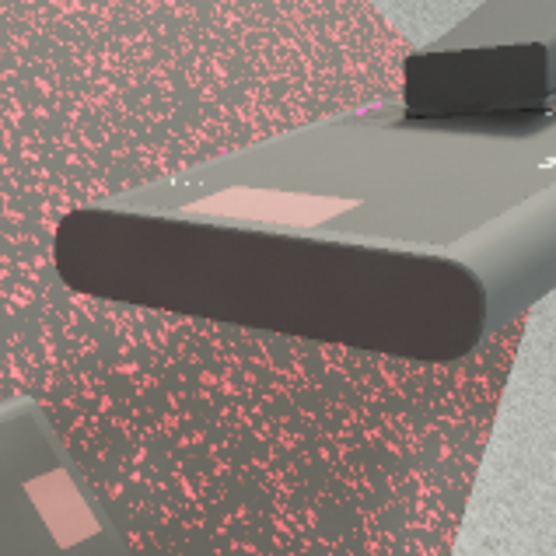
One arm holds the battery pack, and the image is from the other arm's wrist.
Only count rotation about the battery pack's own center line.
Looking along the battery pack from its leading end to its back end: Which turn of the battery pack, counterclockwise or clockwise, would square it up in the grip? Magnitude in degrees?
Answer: Counterclockwise, 8°

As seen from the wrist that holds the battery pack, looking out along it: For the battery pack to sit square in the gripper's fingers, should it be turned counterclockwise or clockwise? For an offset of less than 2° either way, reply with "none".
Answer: Clockwise

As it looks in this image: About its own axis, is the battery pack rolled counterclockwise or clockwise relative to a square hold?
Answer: Clockwise

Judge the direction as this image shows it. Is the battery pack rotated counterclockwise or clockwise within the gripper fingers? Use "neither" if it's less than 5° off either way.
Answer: Clockwise
